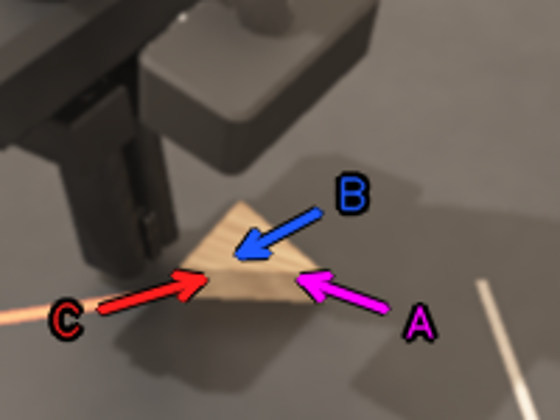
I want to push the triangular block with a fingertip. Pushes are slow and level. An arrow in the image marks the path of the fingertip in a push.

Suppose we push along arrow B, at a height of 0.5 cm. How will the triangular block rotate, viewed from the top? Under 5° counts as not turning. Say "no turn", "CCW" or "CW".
CCW
